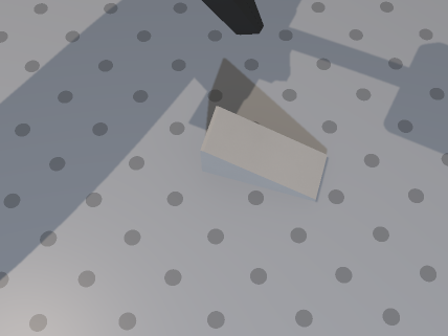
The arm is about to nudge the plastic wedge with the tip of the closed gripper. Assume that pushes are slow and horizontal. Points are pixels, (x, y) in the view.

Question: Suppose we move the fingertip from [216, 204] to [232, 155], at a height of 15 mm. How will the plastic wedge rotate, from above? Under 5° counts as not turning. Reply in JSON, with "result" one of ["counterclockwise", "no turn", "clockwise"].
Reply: {"result": "clockwise"}
